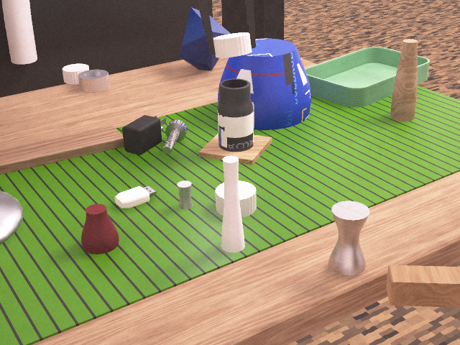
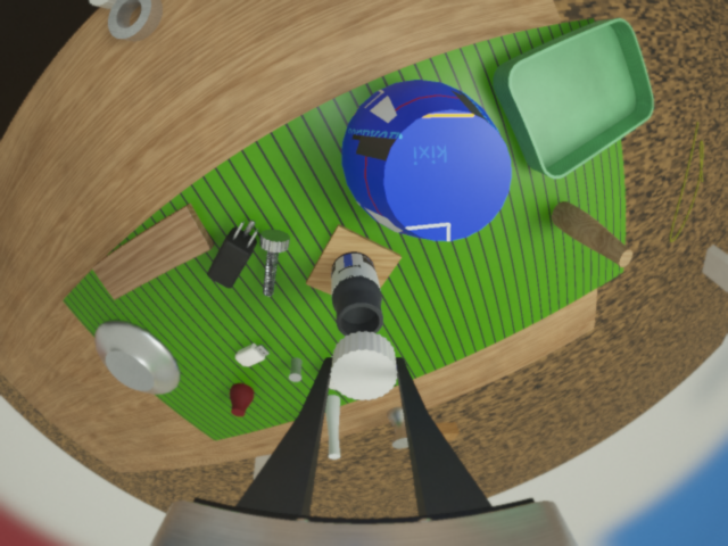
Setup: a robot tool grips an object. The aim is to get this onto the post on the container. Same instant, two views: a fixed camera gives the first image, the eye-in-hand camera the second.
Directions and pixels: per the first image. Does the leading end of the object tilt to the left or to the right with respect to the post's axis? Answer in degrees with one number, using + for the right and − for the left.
7
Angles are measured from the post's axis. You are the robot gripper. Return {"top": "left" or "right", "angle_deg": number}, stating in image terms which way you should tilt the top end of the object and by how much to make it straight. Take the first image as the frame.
{"top": "right", "angle_deg": 7}
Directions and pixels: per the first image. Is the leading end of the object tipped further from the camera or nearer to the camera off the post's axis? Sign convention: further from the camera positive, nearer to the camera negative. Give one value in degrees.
-9
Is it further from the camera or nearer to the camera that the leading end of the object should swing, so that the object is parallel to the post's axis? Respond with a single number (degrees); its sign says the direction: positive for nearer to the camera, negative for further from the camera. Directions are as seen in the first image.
-9
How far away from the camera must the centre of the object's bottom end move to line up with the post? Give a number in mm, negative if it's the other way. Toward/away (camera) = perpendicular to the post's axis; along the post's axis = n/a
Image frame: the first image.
1
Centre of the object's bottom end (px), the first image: (233, 54)
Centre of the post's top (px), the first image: (234, 83)
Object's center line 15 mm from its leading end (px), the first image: (231, 39)
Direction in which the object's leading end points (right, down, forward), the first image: [0.14, 0.94, 0.32]
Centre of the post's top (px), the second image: (360, 322)
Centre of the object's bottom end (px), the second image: (363, 357)
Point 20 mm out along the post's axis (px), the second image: (362, 342)
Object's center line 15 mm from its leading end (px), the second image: (363, 372)
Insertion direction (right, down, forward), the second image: [-0.10, -0.51, 0.86]
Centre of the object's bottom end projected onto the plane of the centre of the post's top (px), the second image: (359, 323)
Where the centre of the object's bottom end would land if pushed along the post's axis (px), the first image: (234, 83)
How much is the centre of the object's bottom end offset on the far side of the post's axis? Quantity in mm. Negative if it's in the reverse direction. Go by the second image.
1
